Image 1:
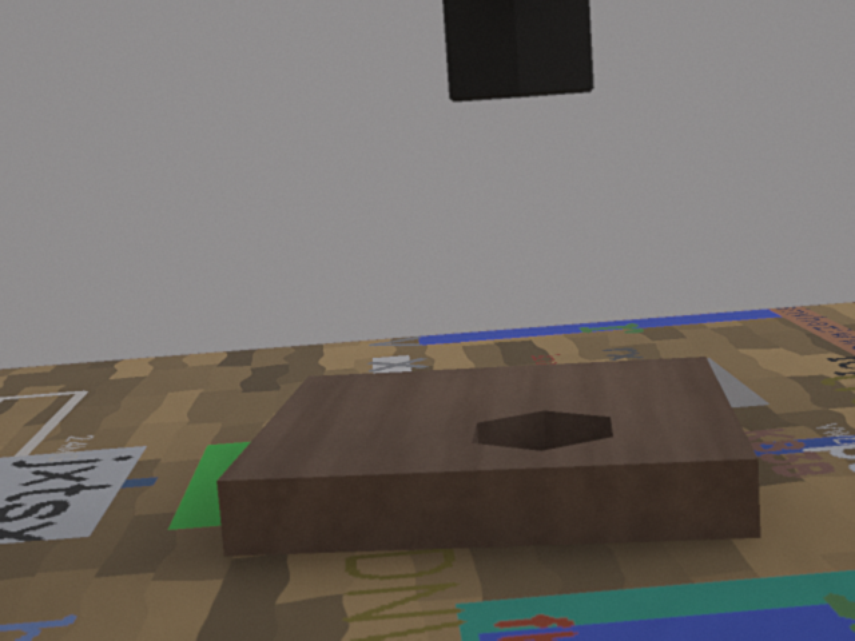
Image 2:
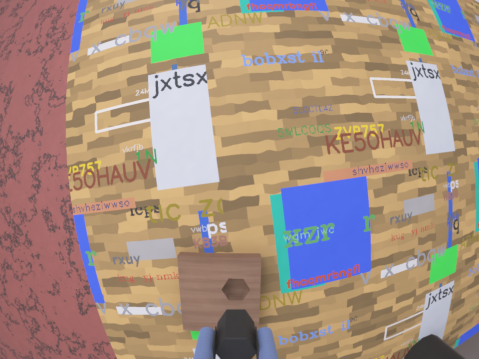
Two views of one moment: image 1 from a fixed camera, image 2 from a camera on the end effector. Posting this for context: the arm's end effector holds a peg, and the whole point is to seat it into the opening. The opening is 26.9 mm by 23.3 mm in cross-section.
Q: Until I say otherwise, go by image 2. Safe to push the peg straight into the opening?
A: Yes. It's lined up and straight, so guide it straight in.

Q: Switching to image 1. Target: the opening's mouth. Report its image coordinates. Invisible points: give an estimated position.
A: (542, 429)

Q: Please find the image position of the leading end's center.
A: (522, 97)

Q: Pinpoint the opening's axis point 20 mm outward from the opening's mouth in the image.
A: (535, 313)

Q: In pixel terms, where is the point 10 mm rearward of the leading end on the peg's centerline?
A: (519, 34)

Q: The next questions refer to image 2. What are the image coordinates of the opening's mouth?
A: (235, 289)

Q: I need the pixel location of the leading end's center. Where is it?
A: (235, 321)

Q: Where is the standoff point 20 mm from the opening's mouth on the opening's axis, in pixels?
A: (235, 299)

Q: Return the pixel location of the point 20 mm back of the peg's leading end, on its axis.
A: (235, 337)

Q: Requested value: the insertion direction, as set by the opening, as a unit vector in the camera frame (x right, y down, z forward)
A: [-0.03, -0.02, 1.00]

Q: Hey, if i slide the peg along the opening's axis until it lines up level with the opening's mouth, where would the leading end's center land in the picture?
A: (235, 289)

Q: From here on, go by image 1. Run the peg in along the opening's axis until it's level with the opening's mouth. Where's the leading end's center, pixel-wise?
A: (542, 429)
